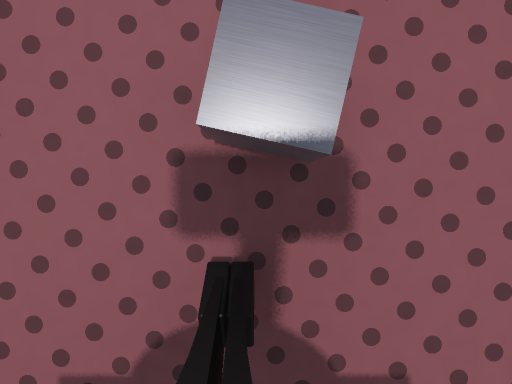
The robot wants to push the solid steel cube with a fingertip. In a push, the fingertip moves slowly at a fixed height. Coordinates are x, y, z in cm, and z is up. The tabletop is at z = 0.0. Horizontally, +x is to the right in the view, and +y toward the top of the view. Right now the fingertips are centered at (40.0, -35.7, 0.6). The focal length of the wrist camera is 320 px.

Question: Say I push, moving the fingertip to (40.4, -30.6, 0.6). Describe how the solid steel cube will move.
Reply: It slides, and turns clockwise by about 10° (seen from above).
